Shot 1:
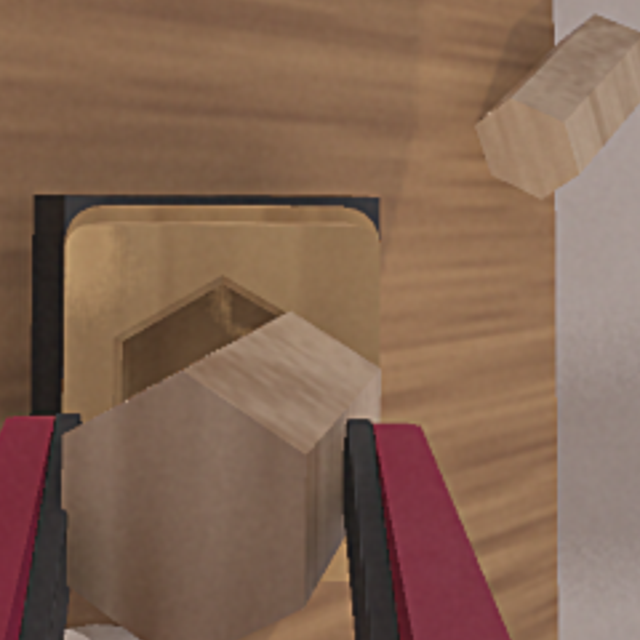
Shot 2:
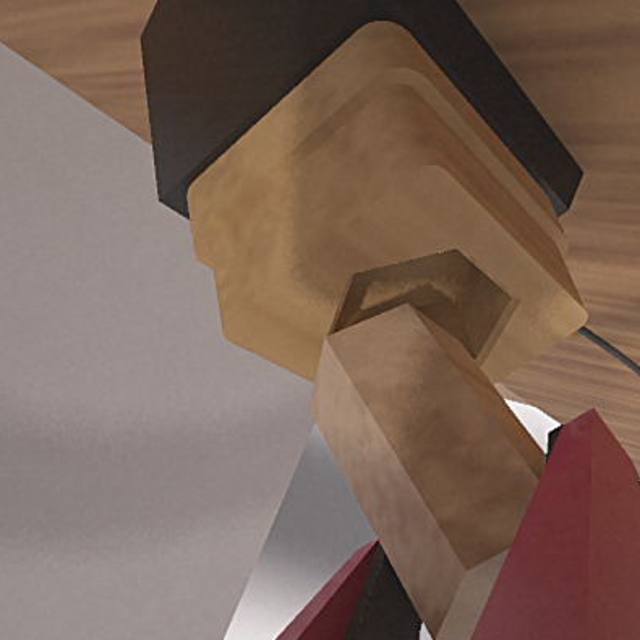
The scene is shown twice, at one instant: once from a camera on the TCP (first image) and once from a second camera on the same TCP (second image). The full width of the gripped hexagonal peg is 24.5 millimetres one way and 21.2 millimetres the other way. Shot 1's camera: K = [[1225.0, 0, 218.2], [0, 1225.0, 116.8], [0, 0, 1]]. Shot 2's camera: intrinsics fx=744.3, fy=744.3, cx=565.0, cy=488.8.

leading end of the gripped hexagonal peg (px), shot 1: (289, 416)
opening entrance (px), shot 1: (221, 401)
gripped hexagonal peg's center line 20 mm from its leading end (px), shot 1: (247, 455)
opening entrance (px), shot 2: (423, 325)
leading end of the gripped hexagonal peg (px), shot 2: (386, 374)
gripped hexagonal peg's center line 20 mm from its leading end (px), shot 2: (444, 463)
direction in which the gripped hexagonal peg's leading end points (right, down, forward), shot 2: [-0.51, -0.68, 0.52]
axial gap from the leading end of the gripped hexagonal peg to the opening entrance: 4 mm
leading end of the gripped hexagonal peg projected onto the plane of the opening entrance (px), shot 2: (380, 351)
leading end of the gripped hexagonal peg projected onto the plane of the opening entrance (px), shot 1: (287, 409)

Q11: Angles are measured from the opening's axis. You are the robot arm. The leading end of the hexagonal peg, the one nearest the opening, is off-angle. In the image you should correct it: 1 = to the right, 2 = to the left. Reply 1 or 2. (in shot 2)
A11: 1

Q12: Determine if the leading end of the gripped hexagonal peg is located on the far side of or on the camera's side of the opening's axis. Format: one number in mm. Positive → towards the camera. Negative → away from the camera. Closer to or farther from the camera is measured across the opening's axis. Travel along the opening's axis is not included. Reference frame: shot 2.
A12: -3

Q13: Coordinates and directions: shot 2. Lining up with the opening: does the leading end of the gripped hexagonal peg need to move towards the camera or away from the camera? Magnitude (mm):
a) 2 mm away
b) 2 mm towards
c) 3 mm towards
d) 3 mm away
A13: c

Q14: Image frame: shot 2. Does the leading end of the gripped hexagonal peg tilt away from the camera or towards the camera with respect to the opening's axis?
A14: away
